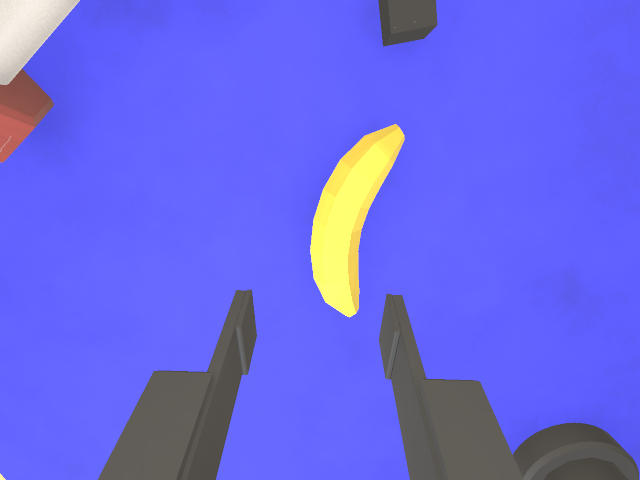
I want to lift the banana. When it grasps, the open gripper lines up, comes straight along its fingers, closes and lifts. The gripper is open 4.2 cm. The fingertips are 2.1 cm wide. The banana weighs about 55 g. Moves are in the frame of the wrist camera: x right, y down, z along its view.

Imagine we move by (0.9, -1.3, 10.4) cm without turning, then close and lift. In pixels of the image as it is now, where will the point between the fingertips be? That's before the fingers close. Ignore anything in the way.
(333, 257)

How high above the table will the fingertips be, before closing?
0.9 cm

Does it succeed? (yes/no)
yes
